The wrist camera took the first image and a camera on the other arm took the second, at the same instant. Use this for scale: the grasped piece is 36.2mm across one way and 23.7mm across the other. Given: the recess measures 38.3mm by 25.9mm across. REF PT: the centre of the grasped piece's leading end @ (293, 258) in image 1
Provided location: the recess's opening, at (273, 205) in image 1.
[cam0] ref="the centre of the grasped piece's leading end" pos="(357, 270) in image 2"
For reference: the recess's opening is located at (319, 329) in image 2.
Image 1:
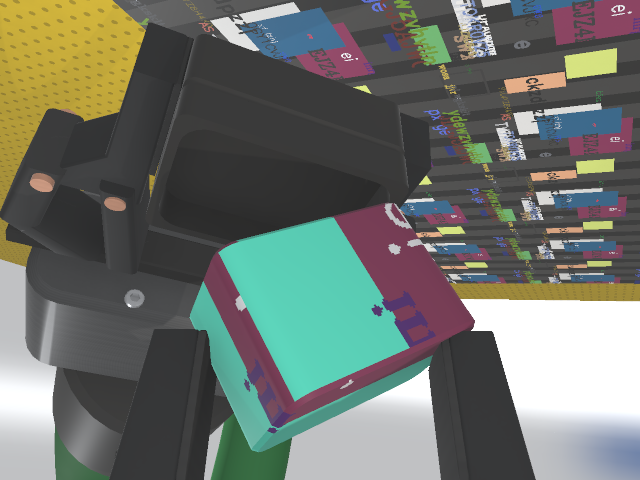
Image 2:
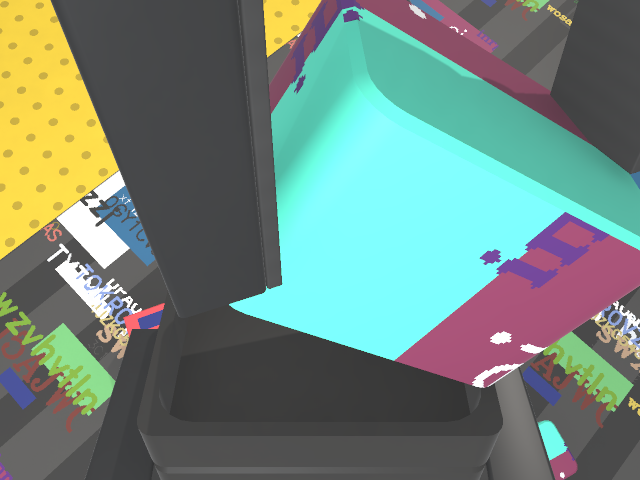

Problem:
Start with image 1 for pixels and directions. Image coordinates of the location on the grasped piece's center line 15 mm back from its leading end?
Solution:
(336, 332)
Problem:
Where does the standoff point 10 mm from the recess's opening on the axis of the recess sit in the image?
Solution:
(269, 248)
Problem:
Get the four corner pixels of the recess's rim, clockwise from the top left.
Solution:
(185, 122), (399, 189), (339, 269), (154, 220)
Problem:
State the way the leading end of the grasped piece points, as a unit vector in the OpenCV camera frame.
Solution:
[-0.48, -0.79, 0.38]
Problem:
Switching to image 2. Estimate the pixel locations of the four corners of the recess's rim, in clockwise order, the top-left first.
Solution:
(187, 257), (452, 257), (488, 421), (151, 421)
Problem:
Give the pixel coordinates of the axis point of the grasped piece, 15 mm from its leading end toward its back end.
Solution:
(440, 185)
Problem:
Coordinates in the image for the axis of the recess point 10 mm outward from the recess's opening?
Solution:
(319, 278)
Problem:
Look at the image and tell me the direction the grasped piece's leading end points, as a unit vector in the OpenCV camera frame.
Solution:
[-0.52, 0.61, 0.60]
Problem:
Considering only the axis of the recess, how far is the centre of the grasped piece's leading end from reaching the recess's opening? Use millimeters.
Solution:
10.9 mm
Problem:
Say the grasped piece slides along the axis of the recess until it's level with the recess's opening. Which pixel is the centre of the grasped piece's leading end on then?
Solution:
(353, 327)
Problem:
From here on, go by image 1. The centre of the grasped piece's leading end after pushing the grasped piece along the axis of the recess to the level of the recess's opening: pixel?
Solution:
(296, 211)
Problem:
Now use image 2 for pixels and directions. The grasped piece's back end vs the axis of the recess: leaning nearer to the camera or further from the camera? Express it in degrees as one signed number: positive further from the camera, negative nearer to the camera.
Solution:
2
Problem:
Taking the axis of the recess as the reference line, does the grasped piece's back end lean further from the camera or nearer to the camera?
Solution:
further
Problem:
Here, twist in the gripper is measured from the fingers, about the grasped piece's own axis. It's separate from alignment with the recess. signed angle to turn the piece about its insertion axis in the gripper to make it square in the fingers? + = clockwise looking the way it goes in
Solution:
-24°
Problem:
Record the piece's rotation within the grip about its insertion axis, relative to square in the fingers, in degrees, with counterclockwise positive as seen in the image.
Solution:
-24°
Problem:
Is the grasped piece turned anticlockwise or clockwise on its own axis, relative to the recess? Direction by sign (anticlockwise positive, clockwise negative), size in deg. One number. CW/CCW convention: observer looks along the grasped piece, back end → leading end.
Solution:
3
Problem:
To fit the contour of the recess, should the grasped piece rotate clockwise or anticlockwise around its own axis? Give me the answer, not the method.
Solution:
clockwise
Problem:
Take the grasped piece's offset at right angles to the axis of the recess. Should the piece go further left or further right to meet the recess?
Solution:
left
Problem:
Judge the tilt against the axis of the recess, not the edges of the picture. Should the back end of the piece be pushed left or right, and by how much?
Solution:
Left, 32°
